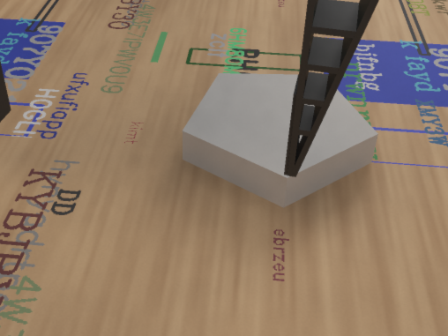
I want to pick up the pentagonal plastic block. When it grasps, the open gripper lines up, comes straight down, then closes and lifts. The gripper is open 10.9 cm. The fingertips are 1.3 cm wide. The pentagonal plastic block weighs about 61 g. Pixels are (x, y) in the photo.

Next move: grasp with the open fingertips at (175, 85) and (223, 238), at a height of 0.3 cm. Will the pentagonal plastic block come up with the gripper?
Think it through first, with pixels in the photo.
Way in: clear.
The fingers overlap it by 1.2 cm from their tips.
They meet a corner or a slope.
That's too steep for friction to hold.
Answer: No
